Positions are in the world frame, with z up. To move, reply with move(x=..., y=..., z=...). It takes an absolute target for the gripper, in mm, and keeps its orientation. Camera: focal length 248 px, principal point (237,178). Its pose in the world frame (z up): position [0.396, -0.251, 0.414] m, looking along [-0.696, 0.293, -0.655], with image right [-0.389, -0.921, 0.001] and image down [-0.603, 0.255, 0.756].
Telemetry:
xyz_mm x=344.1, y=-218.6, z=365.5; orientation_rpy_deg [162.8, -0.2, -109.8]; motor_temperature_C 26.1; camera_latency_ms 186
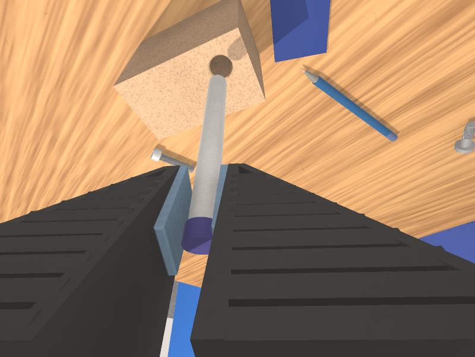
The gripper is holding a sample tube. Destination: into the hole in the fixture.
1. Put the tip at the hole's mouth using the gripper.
move(x=343.5, y=-219.2, z=349.4)
